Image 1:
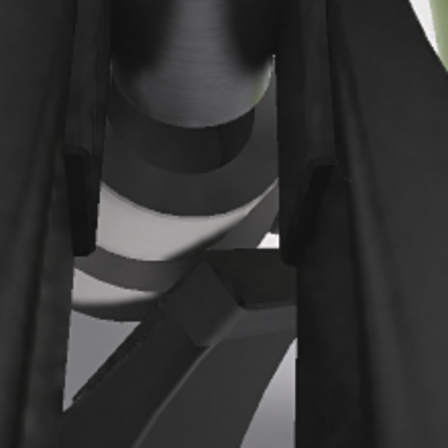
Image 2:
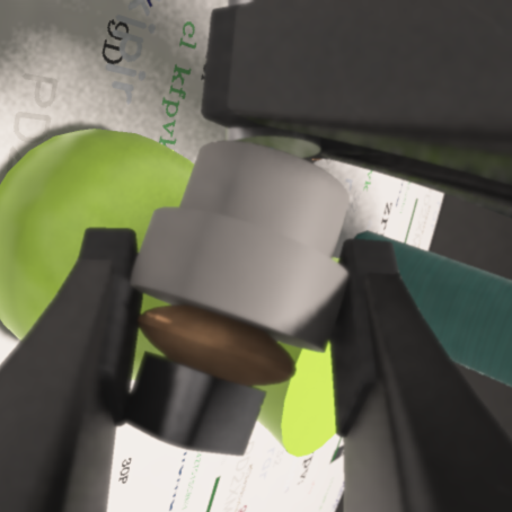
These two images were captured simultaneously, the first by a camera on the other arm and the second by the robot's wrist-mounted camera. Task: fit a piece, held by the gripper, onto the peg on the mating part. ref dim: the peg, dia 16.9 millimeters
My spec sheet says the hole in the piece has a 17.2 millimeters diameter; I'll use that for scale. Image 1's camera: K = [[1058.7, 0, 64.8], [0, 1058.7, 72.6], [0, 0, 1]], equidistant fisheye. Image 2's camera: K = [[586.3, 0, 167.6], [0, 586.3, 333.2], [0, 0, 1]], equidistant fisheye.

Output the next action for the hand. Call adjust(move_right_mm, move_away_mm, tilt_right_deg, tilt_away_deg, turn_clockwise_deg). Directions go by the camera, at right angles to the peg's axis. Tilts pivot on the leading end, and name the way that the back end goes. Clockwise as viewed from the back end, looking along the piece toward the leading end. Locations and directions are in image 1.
adjust(0.8, 0.9, 15, -10, 0)
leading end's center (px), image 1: [179, 101]
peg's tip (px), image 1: [191, 63]
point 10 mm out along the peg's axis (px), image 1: [185, 121]
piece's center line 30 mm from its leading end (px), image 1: [113, 202]
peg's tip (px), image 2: [272, 148]
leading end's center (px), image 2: [274, 176]
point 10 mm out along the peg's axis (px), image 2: [271, 203]
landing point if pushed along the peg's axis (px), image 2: [274, 147]
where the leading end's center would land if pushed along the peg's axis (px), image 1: [182, 69]
